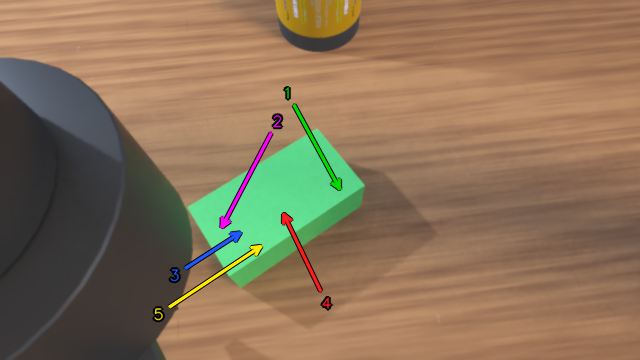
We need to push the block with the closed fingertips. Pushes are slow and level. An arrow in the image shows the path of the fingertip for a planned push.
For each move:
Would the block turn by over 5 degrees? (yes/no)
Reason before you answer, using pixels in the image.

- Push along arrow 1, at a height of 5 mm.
Center of mass: (279, 206)
Path: (294, 105) to (339, 188)
Looking along the push, its line passes 40 mm left of the center of mass.
Pushing on the left turns it clockwise.
Answer: yes
